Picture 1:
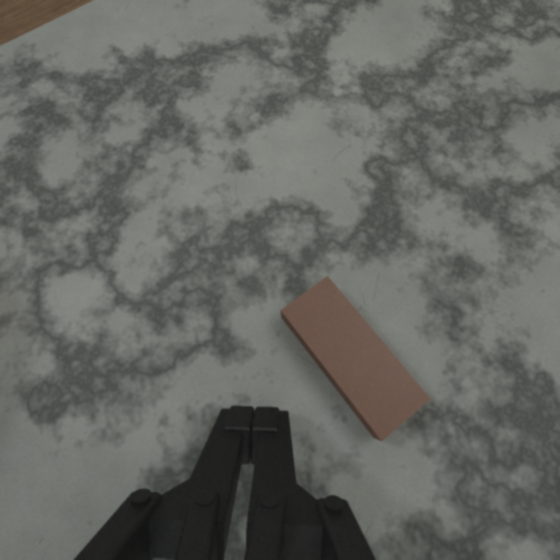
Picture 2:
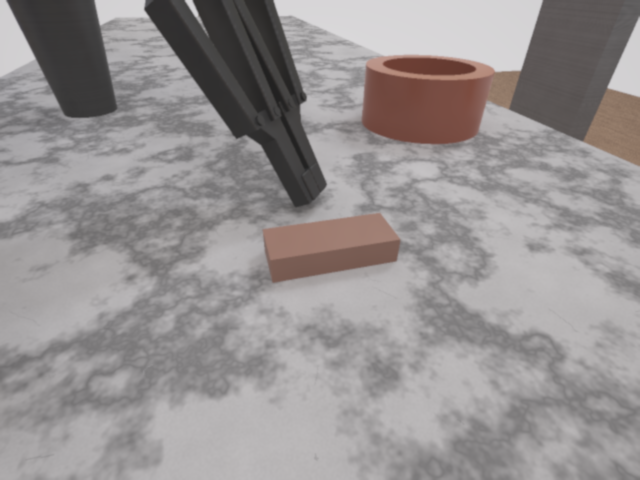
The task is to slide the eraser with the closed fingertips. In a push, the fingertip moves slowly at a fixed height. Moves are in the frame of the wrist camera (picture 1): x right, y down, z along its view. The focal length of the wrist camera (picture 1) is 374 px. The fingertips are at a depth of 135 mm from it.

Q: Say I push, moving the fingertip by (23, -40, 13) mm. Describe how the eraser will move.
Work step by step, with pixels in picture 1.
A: The push goes from (254, 422) to (313, 308).
In picture 1, it goes mostly up.
The center of mass is at (349, 354).
The push's line passes left of the center of mass.
Pushing up, left of the center of mass, turns it clockwise.
Answer: It slides, and turns clockwise by about 35° (seen from above).
